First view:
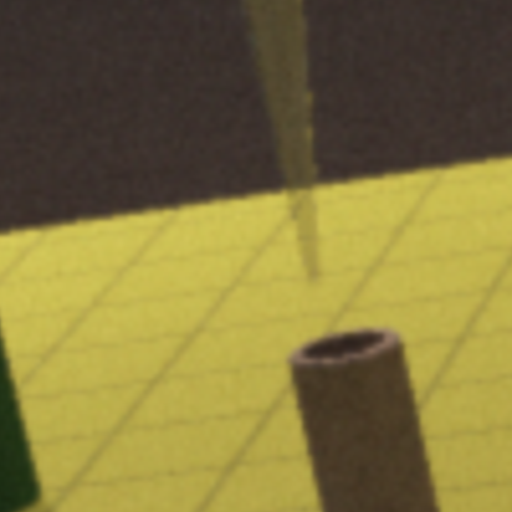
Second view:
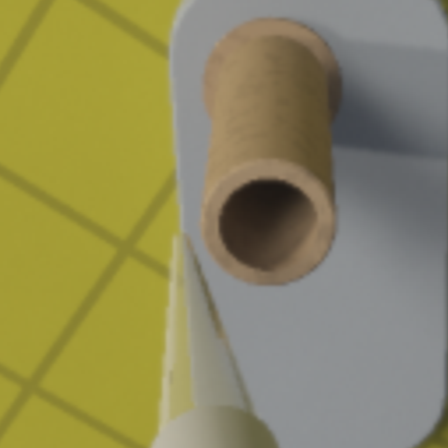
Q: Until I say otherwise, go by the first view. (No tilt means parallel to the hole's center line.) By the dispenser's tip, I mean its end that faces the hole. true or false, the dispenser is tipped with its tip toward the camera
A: false
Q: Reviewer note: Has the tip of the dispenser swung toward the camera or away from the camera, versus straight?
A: The tip has swung 6° away from the camera.
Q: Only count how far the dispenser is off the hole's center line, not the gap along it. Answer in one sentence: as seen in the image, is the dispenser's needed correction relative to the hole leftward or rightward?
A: Its needed correction is rightward.
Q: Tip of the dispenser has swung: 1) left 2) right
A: 1
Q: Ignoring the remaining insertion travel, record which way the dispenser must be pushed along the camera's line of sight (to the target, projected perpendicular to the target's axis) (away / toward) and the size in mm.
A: Toward, 9 mm
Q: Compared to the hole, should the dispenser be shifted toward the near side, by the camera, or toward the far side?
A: Toward the near side, 9 mm.
